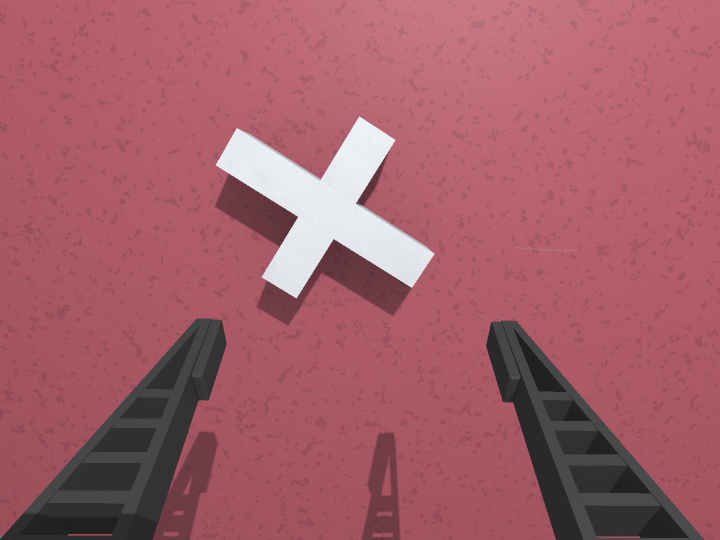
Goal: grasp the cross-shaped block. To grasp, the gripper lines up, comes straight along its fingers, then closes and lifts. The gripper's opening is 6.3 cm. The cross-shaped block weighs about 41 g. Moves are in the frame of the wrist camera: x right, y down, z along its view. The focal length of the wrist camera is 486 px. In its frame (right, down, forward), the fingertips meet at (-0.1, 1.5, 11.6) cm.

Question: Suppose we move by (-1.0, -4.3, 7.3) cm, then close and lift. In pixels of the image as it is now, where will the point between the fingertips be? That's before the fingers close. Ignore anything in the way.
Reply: (331, 198)

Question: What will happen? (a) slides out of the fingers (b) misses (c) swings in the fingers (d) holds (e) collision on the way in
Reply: d

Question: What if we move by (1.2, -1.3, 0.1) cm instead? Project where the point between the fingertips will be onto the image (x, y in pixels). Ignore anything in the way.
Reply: (406, 277)

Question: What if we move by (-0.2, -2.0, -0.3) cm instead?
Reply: (349, 247)
